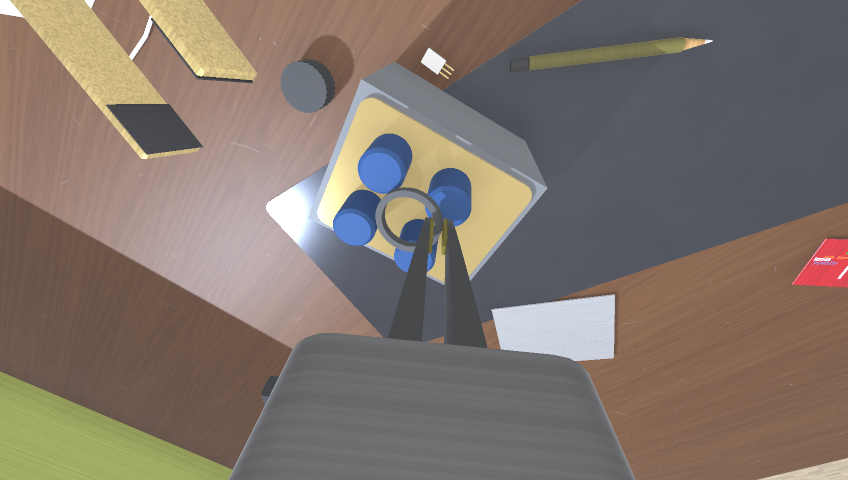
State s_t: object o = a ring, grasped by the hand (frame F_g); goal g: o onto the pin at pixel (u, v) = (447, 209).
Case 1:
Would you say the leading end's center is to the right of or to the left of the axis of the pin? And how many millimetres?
Left, 19.1 mm
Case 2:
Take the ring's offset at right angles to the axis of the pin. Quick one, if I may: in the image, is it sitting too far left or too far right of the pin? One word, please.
left
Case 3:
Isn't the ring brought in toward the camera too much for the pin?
No
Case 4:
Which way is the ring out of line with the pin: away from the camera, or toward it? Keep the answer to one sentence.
It is out of line away from the camera.
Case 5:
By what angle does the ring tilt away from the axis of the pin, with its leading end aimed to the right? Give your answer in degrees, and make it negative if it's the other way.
9
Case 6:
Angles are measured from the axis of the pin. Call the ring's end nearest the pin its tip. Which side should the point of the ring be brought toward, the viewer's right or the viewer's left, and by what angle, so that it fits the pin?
The viewer's left, 9°
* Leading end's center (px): (410, 218)
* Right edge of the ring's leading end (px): (442, 228)
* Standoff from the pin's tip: 4.7 mm
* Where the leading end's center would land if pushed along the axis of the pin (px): (411, 214)
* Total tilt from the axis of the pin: 9°
